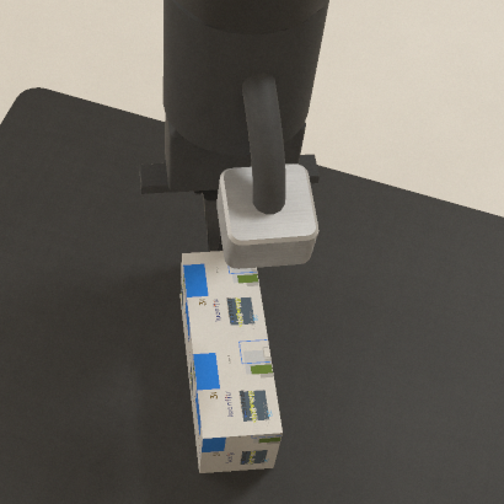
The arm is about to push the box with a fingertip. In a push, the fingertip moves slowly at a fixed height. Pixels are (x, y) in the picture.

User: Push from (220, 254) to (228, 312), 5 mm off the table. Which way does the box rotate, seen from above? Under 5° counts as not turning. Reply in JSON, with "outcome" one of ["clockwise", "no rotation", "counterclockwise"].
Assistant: {"outcome": "no rotation"}
